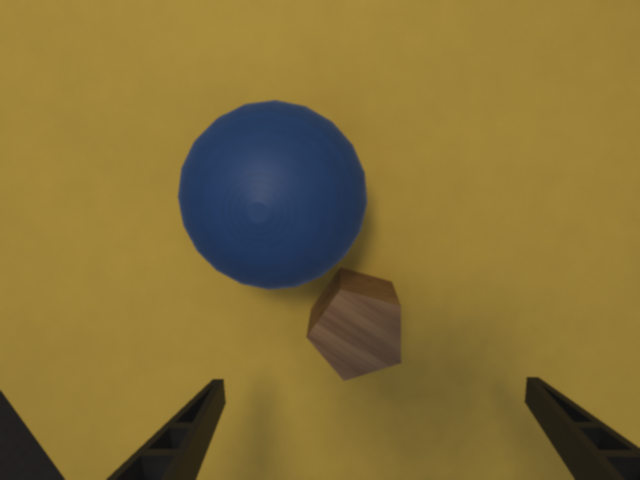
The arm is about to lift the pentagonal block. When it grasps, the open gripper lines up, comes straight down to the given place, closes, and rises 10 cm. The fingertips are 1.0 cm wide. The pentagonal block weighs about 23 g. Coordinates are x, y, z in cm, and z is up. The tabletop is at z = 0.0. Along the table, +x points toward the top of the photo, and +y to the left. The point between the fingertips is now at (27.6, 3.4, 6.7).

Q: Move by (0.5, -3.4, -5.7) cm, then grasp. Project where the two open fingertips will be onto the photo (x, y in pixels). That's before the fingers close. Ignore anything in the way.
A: (325, 314) and (550, 311)

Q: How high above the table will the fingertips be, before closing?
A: 1.0 cm

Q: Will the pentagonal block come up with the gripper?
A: No.

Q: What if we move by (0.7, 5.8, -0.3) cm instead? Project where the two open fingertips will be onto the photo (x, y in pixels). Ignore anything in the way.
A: (70, 366) and (357, 363)

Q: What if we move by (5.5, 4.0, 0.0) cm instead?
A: (95, 240) and (415, 233)
